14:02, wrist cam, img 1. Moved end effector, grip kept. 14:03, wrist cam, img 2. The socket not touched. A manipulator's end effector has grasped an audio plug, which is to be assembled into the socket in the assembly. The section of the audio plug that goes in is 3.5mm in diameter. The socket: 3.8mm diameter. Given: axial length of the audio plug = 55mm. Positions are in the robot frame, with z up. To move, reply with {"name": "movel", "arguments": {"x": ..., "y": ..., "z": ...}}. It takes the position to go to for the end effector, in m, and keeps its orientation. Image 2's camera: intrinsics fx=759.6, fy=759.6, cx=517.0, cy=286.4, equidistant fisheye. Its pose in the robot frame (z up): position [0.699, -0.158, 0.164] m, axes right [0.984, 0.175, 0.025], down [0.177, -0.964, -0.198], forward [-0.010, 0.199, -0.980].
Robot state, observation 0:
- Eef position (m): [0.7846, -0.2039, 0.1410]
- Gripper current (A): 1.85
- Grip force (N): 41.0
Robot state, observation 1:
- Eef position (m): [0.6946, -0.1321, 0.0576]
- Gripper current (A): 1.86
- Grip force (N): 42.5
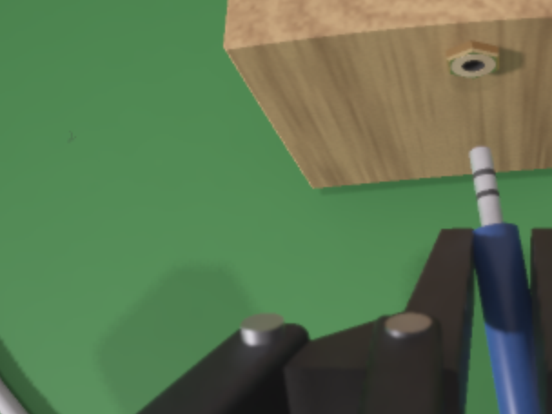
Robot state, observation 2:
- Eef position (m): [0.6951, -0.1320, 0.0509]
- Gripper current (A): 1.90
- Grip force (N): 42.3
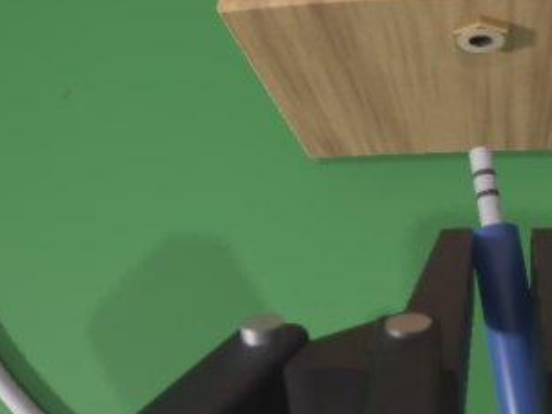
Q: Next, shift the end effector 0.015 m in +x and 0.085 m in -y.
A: {"name": "movel", "arguments": {"x": 0.7101, "y": -0.2170, "z": 0.0509}}
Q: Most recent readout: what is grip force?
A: 42.3 N
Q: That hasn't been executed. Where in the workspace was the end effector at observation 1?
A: [0.6946, -0.1321, 0.0576]
